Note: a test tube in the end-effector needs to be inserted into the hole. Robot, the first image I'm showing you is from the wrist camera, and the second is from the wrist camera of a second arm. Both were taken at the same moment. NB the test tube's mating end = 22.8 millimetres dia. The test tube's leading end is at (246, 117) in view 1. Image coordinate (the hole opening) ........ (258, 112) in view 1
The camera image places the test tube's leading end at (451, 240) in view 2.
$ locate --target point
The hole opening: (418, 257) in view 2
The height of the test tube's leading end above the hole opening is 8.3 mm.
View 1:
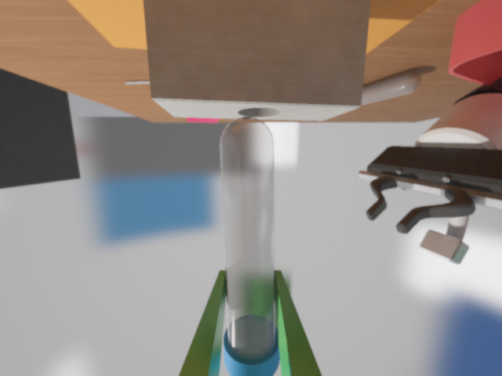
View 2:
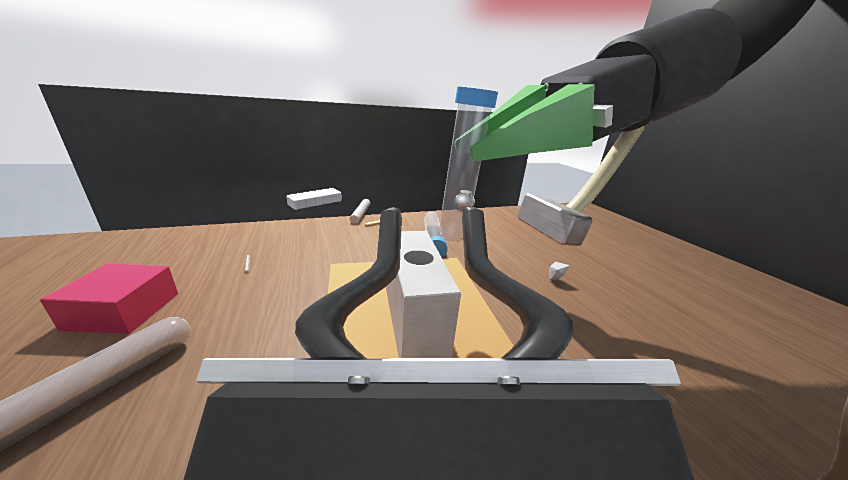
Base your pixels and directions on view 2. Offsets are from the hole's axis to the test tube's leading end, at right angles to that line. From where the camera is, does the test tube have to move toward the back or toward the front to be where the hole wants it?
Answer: front
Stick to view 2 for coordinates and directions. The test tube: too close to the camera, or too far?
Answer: Too far
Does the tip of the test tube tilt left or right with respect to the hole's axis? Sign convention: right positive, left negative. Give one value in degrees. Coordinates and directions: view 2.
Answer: -3
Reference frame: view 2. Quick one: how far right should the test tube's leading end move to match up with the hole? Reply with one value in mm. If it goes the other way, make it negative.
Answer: -24.5
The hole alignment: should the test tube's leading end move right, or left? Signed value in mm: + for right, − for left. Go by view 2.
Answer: -24.5
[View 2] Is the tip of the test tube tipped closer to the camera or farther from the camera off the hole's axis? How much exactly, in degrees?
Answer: 0 degrees
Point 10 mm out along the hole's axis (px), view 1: (258, 131)
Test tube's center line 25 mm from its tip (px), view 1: (247, 177)
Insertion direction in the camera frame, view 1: [0.00, -0.99, -0.17]
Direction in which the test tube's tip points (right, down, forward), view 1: [-0.02, -0.99, -0.13]
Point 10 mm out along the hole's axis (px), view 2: (419, 245)
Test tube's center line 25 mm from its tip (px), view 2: (456, 212)
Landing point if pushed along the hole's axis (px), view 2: (450, 249)
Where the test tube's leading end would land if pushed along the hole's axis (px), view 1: (246, 96)
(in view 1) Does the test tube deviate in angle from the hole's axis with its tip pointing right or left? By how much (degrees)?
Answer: 1 degree left
